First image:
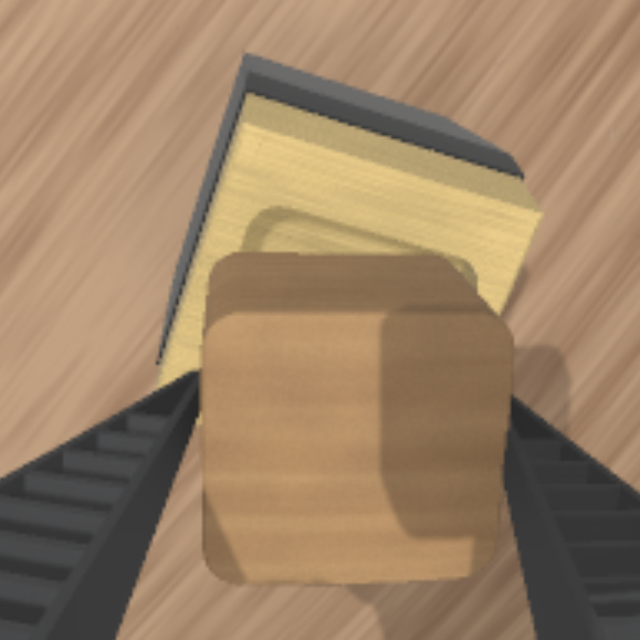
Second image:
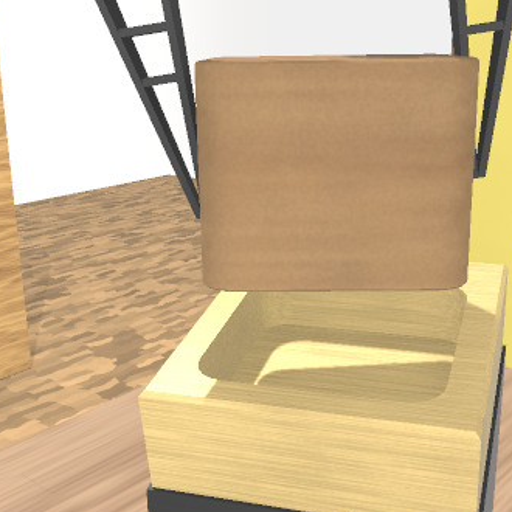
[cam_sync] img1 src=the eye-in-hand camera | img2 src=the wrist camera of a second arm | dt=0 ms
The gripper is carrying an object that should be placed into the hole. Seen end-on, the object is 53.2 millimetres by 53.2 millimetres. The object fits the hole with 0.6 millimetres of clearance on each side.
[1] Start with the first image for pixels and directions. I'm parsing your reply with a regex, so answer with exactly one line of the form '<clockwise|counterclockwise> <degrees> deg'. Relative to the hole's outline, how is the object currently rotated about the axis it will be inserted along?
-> counterclockwise 16 deg

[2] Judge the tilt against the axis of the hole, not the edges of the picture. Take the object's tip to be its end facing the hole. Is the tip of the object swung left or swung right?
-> It's swung left.

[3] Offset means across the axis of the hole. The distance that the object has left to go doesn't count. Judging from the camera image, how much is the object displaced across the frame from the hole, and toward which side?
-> 1 mm toward the left

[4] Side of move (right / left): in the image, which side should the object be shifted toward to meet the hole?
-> Right

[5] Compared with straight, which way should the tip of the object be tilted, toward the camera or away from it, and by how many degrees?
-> Toward the camera, 10°

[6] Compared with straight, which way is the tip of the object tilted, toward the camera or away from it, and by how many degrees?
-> Away from the camera, 10°

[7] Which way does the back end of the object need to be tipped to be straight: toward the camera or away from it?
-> The back end needs to be tipped away from the camera.
